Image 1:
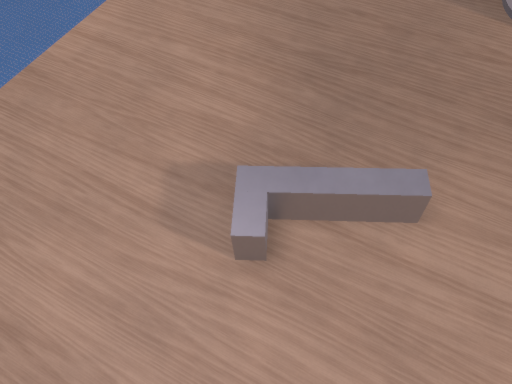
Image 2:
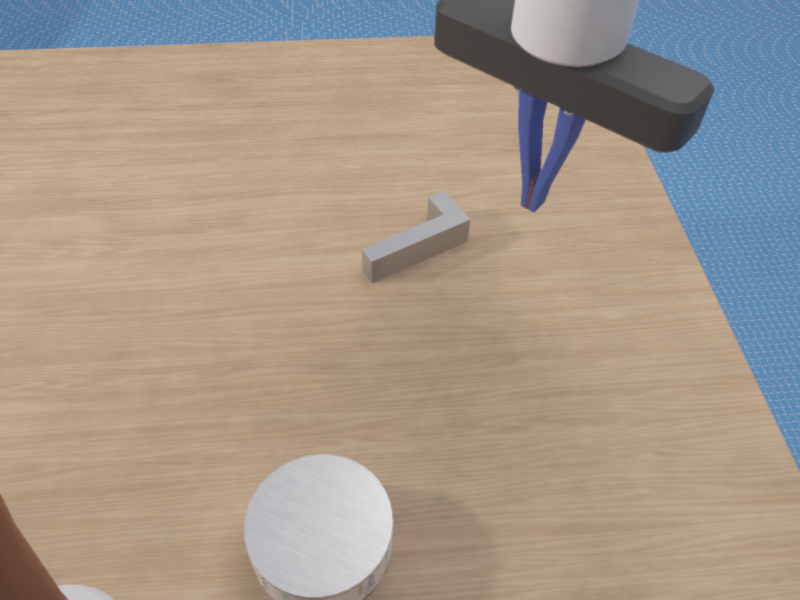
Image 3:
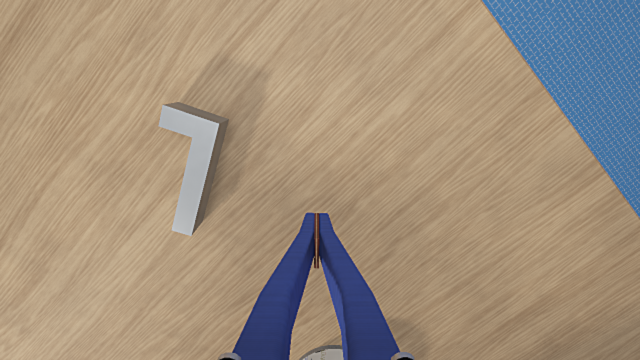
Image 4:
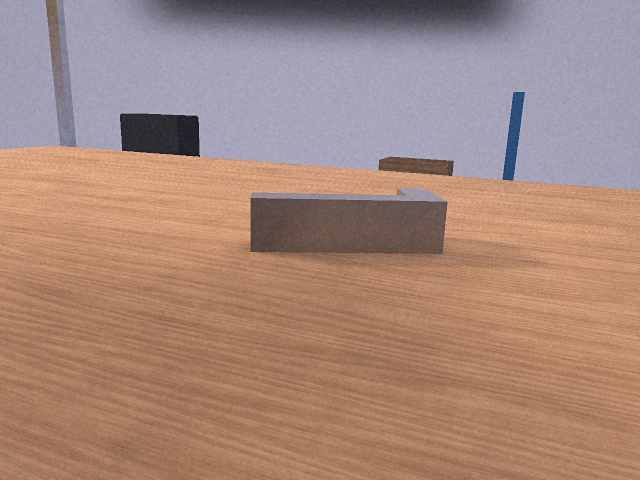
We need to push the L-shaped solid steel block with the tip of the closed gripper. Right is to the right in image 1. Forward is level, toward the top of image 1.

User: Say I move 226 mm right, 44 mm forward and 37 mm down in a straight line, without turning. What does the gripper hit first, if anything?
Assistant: Nothing
